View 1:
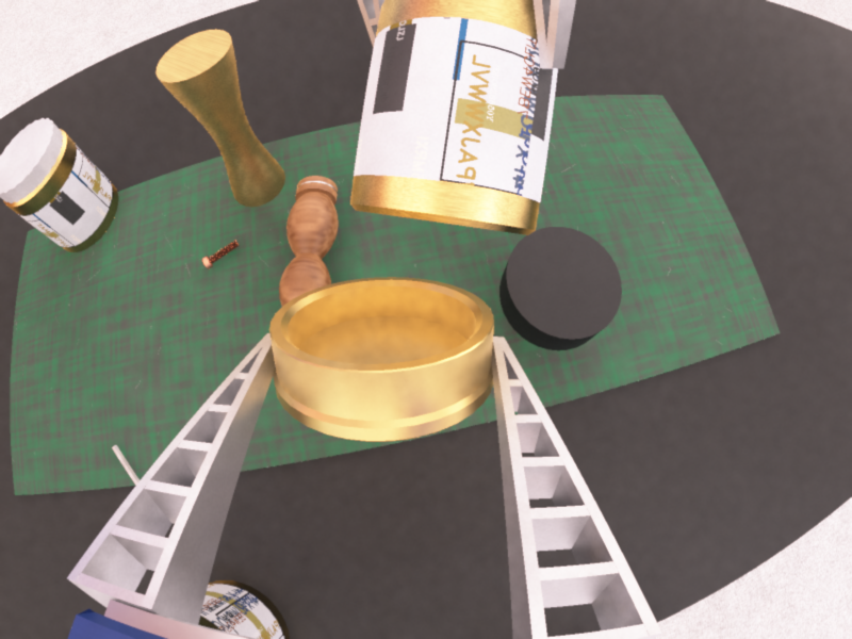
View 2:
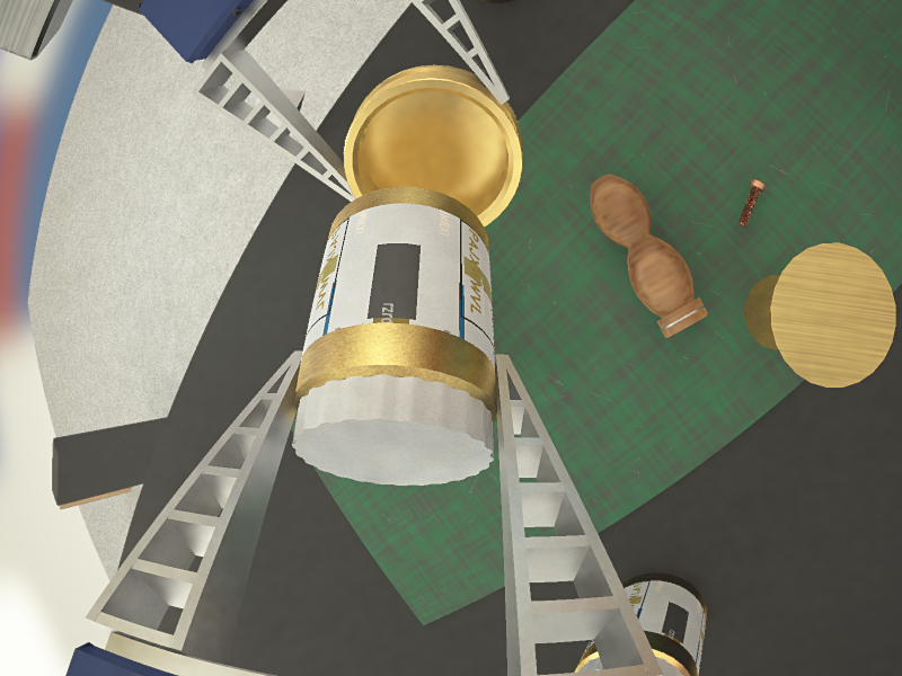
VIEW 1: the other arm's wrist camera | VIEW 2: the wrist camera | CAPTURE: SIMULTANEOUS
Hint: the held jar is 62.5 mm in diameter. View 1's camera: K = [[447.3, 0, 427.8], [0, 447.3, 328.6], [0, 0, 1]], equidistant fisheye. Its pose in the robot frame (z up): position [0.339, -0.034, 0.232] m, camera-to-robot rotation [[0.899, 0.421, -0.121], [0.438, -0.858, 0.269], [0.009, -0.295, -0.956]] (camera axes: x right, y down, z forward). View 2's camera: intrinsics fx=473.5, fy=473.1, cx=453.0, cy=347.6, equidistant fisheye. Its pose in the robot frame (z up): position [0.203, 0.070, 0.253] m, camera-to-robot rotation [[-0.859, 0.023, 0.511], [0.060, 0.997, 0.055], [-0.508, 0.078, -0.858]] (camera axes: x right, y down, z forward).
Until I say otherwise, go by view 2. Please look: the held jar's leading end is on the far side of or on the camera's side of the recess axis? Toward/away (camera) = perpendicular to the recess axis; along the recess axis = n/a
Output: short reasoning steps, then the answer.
View 2: leading end at [408, 245], recess at [432, 165]
View 1: leading end at [442, 221], recess at [381, 313]
Let g be the gap along the axis, d the offset away from view 2's camera, and s the offset to the right in view 2
s ≈ -3.4 mm
In view 2 it looks 32.5 mm out along the axis: 0.39 g + 0.92 d + 0.02 s = 32.5
In view 1 it looks 30.1 mm out along the axis: 0.92 g + 0.2 d + 0.34 s = 30.1
Solving: g = 28.9 mm, d = 23.1 mm
Answer: Far side
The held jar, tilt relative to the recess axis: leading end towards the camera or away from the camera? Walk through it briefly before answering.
If it were straight, the held jar would be seen about 33° from end-on
It's seen about 46° from end-on
Its back end leans 46 - 33 = 13° away from the camera, so its leading end points towards the camera
Answer: Towards
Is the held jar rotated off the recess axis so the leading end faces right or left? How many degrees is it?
4° left
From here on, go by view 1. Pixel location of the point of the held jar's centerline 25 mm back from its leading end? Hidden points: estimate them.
[452, 148]
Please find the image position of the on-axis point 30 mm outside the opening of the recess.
[377, 225]
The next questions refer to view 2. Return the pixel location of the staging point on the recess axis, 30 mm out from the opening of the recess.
[426, 196]
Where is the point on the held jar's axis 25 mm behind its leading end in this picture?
[404, 295]
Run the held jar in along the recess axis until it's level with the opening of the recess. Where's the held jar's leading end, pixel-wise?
[415, 211]
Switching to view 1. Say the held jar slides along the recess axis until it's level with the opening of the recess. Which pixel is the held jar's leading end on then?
[441, 300]
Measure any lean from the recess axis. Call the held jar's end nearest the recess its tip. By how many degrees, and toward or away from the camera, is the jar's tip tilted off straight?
11 degrees, toward the camera.
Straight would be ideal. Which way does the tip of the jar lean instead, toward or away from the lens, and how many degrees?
Toward the lens, 11°
